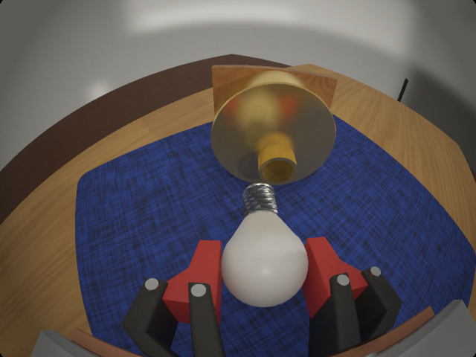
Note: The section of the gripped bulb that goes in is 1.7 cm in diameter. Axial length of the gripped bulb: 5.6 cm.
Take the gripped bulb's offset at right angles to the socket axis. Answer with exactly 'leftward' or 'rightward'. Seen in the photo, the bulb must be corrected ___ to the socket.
rightward
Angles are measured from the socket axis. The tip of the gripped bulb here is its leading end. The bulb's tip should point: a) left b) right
b
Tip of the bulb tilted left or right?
Left
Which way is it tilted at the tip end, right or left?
left
